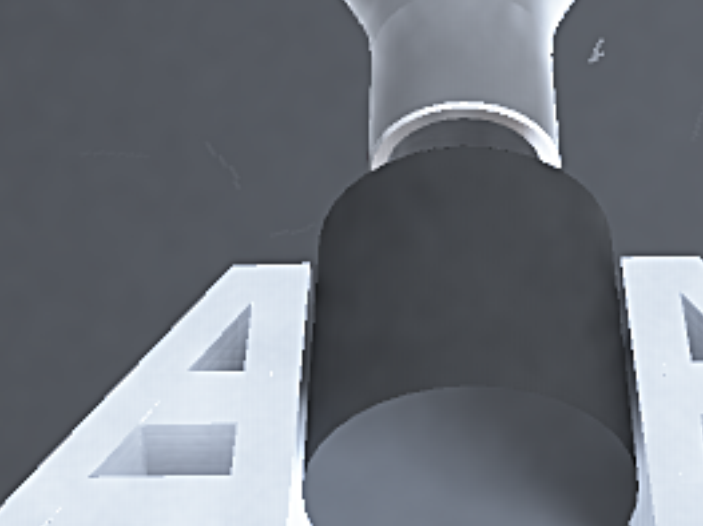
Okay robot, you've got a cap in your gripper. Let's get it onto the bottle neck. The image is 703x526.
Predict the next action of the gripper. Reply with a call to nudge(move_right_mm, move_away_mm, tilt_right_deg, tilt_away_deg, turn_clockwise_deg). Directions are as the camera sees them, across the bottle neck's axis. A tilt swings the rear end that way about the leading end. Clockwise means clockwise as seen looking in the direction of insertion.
nudge(0.0, 0.1, 0, 0, 0)
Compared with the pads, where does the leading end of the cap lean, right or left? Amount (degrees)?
0°
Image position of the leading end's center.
[465, 247]
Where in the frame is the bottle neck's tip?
[463, 174]
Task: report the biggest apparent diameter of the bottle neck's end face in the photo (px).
193 px
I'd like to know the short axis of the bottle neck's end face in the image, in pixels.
135 px
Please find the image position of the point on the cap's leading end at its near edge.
[463, 143]
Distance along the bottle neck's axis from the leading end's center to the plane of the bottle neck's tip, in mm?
6 mm
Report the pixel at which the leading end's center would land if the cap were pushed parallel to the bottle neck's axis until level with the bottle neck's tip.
[463, 173]
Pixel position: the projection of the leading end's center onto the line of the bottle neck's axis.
[465, 248]
